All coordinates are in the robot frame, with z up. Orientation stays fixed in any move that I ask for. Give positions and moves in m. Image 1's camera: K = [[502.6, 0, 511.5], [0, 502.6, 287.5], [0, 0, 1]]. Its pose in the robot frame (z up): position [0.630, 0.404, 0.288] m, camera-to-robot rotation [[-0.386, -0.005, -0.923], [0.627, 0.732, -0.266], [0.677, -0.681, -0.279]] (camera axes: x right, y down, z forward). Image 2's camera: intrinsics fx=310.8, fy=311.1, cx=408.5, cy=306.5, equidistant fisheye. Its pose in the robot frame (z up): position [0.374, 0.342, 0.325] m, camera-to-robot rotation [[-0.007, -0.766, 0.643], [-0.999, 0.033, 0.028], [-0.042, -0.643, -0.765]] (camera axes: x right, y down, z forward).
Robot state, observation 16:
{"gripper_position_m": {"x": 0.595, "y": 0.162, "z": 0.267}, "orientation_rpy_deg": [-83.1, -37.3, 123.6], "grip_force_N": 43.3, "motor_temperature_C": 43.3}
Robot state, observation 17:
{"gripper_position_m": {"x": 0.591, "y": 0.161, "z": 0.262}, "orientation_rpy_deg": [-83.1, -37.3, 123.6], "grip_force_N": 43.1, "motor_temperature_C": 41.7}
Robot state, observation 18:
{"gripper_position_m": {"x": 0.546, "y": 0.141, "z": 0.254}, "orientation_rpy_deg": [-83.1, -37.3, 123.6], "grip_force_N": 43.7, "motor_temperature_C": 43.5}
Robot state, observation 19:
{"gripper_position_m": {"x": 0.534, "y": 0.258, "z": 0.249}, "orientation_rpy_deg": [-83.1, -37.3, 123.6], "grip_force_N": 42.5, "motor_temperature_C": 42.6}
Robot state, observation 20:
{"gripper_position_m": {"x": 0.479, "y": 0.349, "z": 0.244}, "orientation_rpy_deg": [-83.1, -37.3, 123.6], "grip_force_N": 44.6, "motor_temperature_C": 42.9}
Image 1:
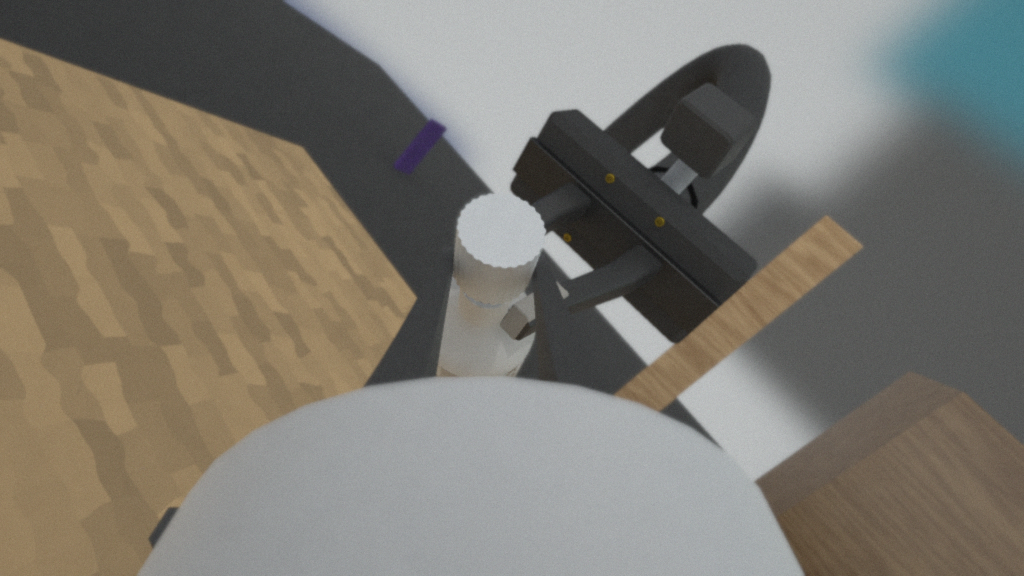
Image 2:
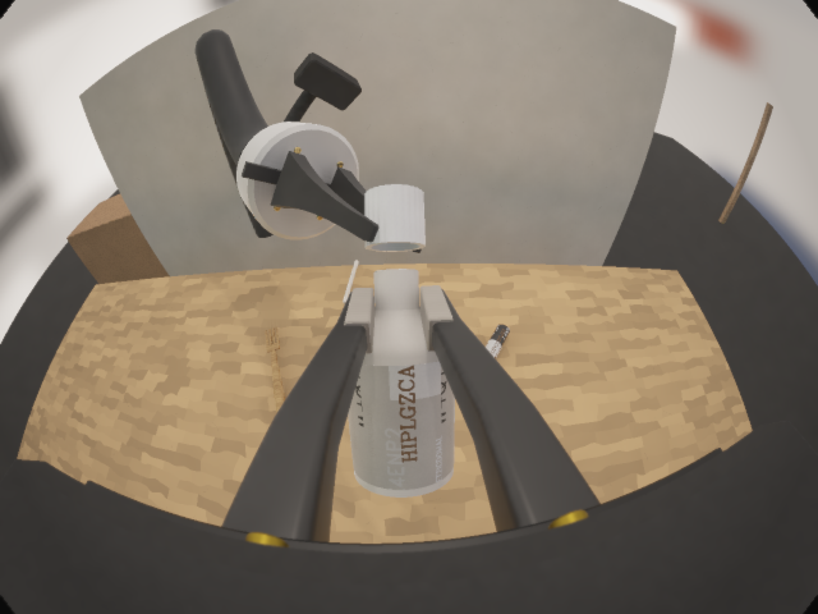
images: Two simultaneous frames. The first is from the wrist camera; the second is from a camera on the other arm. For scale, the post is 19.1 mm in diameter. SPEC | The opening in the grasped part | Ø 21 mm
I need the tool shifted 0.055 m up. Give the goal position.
{"x": 0.479, "y": 0.349, "z": 0.299}

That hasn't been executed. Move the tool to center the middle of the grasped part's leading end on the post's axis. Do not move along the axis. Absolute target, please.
{"x": 0.479, "y": 0.349, "z": 0.244}

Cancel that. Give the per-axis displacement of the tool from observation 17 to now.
{"x": -0.112, "y": 0.188, "z": -0.018}
